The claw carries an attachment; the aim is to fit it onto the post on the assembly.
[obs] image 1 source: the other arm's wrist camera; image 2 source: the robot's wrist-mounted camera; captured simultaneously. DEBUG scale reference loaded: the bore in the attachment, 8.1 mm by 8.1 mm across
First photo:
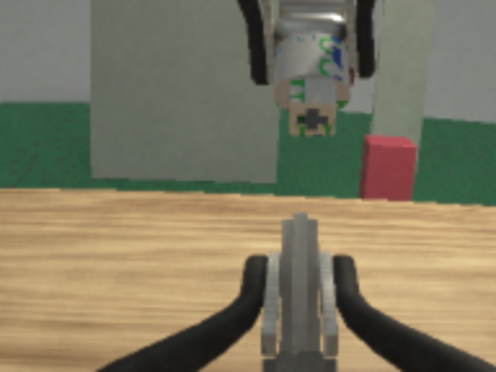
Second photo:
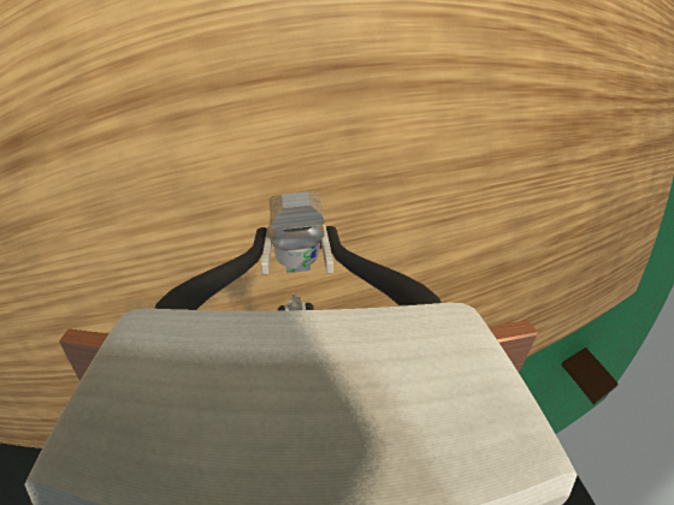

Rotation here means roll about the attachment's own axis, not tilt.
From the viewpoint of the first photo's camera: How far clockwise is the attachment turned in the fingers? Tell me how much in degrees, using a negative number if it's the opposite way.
6
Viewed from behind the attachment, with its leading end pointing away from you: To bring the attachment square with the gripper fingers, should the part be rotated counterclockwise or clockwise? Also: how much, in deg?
6° clockwise
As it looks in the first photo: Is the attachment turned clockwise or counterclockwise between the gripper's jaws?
clockwise
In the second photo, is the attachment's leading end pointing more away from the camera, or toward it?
away
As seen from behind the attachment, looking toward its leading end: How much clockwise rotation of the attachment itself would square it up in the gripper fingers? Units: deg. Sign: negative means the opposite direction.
6
